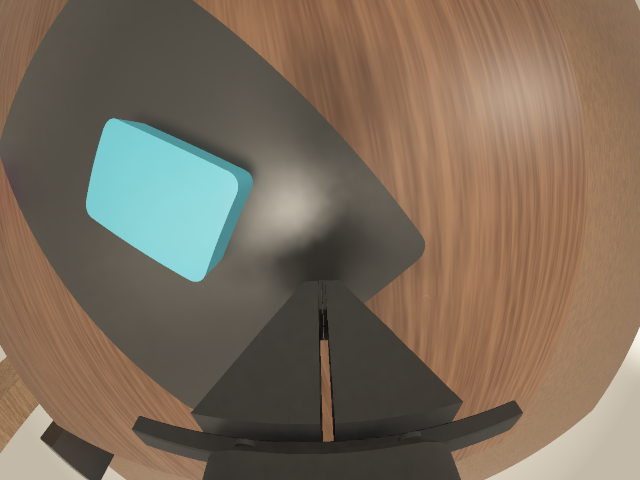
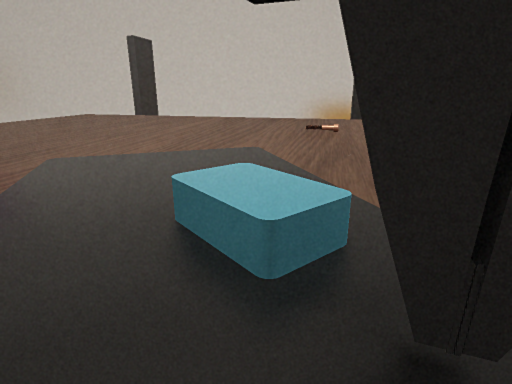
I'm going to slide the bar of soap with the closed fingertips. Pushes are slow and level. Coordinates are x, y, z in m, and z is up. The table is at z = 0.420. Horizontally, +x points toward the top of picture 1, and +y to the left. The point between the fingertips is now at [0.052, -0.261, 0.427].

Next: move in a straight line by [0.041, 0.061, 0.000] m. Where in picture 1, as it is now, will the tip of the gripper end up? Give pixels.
[191, 211]

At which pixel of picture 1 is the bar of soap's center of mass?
[159, 193]

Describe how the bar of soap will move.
It slides along with almost no turn.
